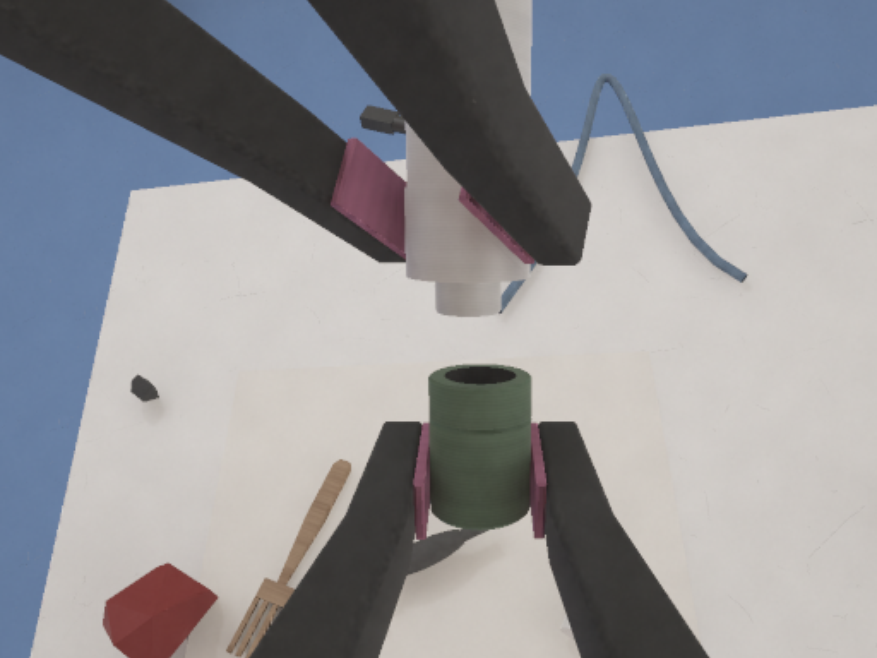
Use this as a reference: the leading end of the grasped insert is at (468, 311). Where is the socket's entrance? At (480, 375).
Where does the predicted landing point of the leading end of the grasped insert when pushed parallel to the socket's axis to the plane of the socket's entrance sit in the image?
(468, 378)
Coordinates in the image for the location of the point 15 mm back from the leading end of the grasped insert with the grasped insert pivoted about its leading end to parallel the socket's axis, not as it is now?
(468, 215)
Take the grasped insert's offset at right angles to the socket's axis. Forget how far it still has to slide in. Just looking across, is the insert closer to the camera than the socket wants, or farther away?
closer
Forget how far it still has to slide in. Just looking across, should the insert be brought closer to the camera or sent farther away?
farther away
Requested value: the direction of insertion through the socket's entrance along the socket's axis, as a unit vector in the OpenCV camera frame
[-0.01, 0.97, 0.23]
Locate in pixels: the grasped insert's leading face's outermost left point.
(437, 311)
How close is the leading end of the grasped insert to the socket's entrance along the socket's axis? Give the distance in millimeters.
10.9 mm
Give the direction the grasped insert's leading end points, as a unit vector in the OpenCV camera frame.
[-0.01, 0.97, 0.23]
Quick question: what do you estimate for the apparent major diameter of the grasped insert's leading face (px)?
62 px
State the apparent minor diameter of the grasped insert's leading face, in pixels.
10 px
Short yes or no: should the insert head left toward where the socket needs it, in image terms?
No
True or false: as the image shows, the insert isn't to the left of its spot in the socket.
False
